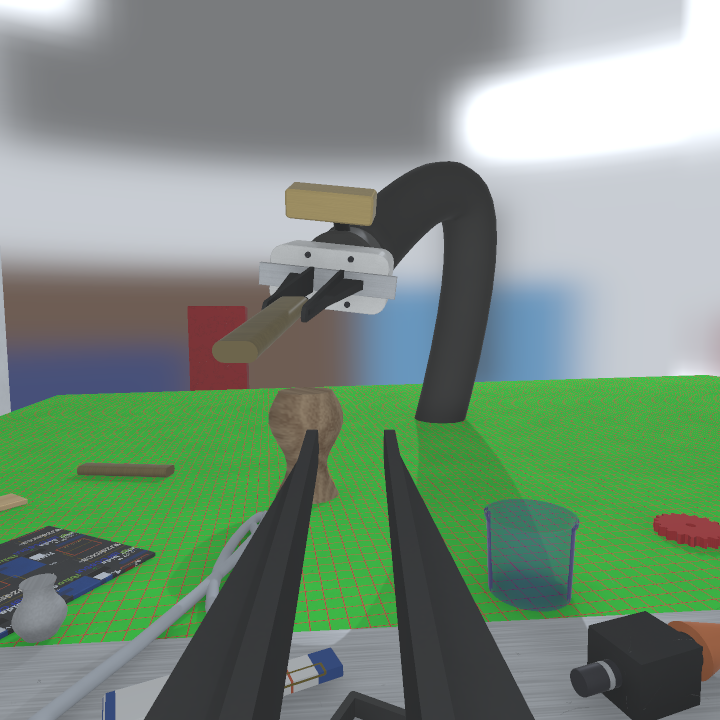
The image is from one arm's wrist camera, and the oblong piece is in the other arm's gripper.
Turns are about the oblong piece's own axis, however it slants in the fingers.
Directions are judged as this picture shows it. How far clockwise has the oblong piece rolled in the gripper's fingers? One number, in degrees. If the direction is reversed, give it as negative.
-7

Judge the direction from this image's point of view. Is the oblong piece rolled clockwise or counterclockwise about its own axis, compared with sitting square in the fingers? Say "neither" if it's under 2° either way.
counterclockwise

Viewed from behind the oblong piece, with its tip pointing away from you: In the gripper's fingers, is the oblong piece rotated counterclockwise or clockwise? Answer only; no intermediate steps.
clockwise

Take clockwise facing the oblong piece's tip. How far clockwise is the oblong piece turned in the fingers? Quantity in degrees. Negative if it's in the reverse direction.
-7
